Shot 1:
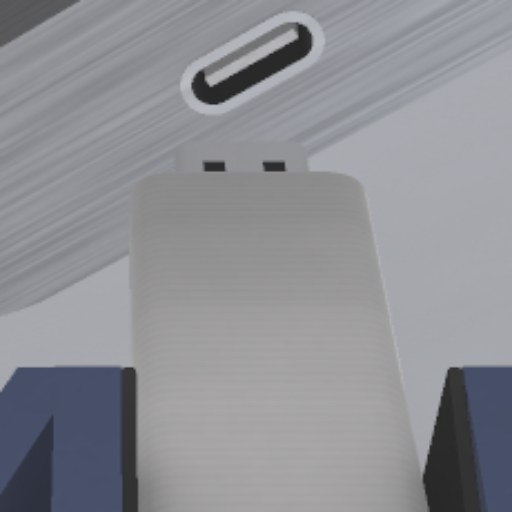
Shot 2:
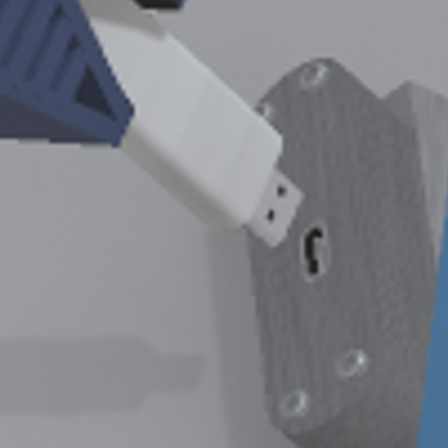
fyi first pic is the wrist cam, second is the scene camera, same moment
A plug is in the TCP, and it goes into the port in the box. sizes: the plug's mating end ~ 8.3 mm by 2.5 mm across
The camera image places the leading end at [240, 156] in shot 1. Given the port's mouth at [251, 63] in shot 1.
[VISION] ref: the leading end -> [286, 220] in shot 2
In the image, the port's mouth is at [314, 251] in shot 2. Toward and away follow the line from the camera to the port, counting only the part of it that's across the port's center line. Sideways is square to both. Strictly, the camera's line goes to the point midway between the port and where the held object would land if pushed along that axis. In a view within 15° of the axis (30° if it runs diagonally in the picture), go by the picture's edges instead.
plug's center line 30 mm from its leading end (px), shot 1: [271, 457]
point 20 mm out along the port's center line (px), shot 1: [268, 223]
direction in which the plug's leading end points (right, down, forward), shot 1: [0.00, -0.59, 0.81]
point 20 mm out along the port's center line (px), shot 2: [204, 156]
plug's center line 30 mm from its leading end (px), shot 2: [123, 72]
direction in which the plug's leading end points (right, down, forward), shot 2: [0.65, 0.56, 0.52]
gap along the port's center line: 7 mm
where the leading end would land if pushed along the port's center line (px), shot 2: [327, 255]
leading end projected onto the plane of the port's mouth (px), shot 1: [235, 100]
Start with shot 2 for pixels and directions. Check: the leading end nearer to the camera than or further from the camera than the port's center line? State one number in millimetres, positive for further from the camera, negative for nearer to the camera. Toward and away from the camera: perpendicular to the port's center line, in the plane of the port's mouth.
-3
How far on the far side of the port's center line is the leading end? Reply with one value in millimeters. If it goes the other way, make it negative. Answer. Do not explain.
-3
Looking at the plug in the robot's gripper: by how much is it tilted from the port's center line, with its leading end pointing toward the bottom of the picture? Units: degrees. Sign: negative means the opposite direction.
1
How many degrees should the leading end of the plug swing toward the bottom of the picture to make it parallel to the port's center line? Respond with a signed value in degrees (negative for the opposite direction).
-1
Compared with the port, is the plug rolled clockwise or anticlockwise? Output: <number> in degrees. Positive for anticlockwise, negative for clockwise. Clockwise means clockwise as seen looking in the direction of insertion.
-33
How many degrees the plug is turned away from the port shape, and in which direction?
33° clockwise
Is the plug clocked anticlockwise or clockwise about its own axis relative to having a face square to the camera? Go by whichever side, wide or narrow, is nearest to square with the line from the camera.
anticlockwise
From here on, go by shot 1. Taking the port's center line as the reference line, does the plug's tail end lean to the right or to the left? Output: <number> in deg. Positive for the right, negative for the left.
1
